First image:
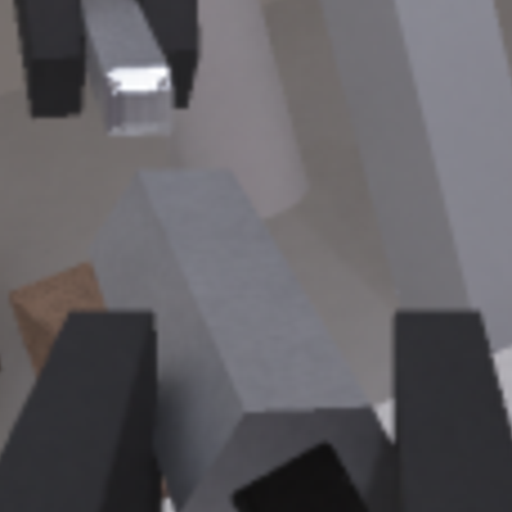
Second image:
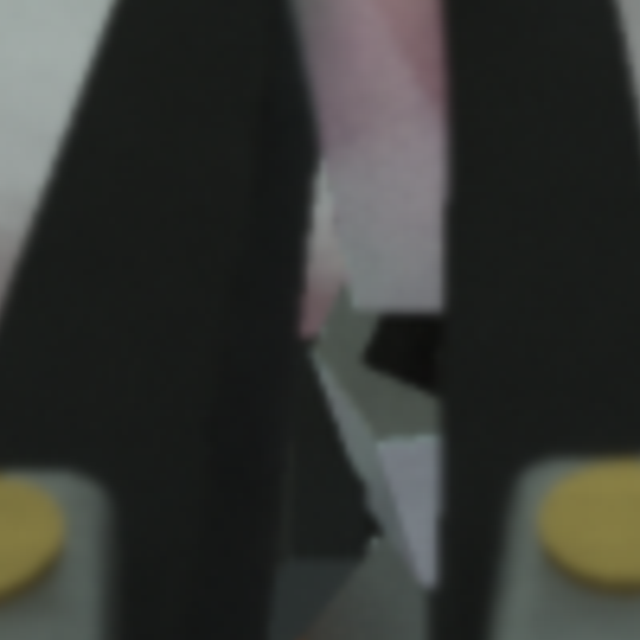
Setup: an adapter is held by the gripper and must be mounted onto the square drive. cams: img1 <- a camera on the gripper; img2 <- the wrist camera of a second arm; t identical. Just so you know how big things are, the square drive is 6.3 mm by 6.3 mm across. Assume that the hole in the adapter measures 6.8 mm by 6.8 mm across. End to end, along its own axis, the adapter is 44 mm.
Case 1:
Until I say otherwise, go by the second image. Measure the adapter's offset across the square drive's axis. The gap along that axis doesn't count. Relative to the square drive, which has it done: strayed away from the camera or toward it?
away
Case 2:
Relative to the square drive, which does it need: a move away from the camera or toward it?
toward
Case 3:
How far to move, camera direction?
3 mm toward the camera.
